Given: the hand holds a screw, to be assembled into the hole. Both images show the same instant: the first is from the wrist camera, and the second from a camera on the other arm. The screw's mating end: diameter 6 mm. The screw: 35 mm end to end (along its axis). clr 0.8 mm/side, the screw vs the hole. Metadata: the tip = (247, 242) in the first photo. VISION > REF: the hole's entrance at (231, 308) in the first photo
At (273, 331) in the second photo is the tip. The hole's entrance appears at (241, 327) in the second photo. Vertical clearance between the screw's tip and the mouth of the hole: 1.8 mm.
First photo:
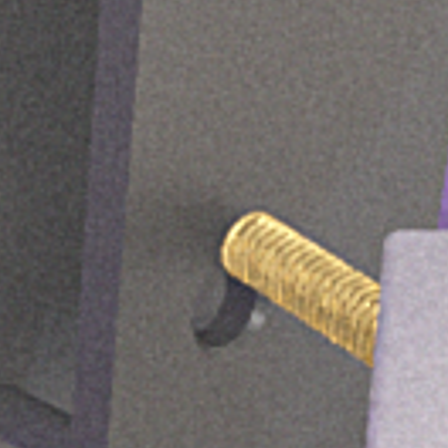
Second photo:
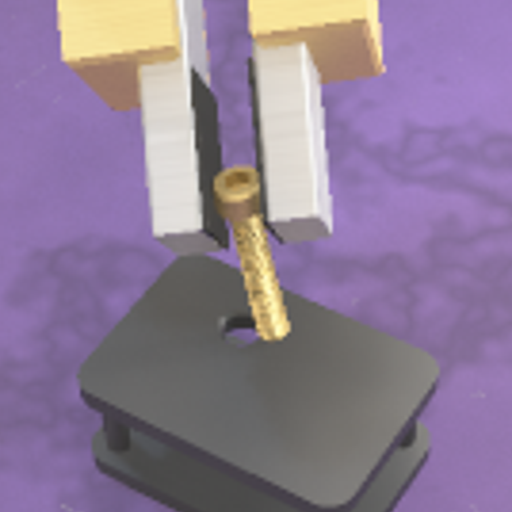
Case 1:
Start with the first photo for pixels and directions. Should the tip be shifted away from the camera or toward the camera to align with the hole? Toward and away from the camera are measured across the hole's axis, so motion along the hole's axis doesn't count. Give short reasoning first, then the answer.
The first photo: tip at (247, 242), hole at (231, 308)
The second photo: tip at (273, 331), hole at (241, 327)
Let g be the gap along the axis, d the offset away from the first photo's camera, and s the offset downward in the first photo
s ≈ -5.8 mm
In the first photo it looks -0.9 mm out along the axis: 0.75 g + 0.66 d + 0.02 s = -0.9
In the second photo it looks -1.0 mm out along the axis: 0.67 g - 0.41 d + 0.62 s = -1.0
Solving: g = 1.9 mm, d = -3.3 mm
Answer: Away

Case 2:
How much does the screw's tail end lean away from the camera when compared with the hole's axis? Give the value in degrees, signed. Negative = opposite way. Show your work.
If it were straight, the screw would be seen about 49° from end-on
It's seen about 53° from end-on
Its tail end leans 53 - 49 = 4° away from the camera, so its tip points toward the camera
Answer: 4

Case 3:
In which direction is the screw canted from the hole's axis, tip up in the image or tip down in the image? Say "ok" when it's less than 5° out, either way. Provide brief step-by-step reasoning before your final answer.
Tip at (247, 242)
10 mm back along its center line: (331, 297)
If it were straight, that would be at (335, 275)
The difference has a component of 21.3 px down in the image
At about 12.25 px/mm, that's 21.3 / 12.25 = 1.7 mm
Its tail end leans asin(1.7 / 10) = 10° that way, so its tip points up in the image
Answer: Up

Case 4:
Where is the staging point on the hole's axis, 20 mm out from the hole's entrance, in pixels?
(409, 382)

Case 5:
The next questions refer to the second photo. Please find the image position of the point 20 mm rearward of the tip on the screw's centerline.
(253, 249)

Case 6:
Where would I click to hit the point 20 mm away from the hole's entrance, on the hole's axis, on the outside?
(237, 252)

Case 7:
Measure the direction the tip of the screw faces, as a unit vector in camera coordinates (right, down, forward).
[0.17, 0.61, 0.78]

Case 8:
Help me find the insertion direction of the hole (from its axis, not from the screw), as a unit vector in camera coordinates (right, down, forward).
[0.01, 0.54, 0.84]

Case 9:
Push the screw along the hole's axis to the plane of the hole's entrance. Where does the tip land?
(273, 337)

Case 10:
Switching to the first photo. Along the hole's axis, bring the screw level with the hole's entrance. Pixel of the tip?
(231, 236)

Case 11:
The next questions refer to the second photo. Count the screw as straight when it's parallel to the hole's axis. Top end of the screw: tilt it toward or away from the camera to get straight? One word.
toward

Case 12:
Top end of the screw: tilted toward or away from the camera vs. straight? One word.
away

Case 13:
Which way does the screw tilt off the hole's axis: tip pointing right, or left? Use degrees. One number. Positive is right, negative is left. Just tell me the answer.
9
